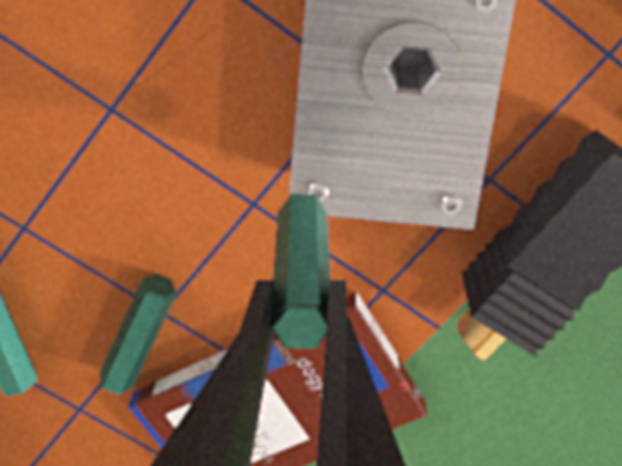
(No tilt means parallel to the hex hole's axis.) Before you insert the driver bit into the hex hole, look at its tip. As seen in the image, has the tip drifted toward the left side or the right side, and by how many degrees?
The left side, 4 degrees
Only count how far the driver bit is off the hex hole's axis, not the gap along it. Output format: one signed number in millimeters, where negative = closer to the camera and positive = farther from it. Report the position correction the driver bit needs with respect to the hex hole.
-21.0
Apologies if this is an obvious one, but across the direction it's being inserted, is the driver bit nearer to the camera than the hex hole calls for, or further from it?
further
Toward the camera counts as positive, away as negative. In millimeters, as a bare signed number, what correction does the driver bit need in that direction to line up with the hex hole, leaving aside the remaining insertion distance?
21.0
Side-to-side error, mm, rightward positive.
-20.1 mm
